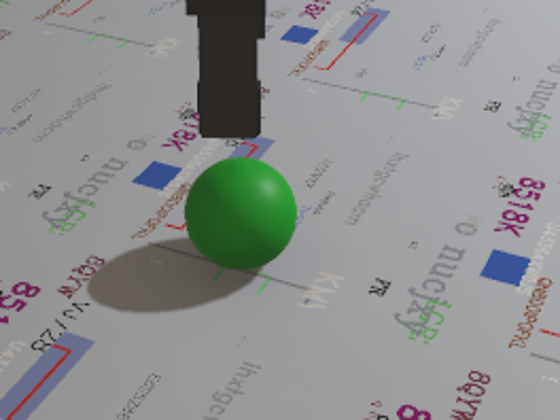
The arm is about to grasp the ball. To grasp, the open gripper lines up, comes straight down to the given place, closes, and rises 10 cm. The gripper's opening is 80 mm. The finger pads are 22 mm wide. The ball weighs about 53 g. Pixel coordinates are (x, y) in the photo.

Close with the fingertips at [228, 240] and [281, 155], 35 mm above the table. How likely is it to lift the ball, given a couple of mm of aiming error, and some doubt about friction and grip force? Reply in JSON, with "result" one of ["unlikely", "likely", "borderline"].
{"result": "borderline"}
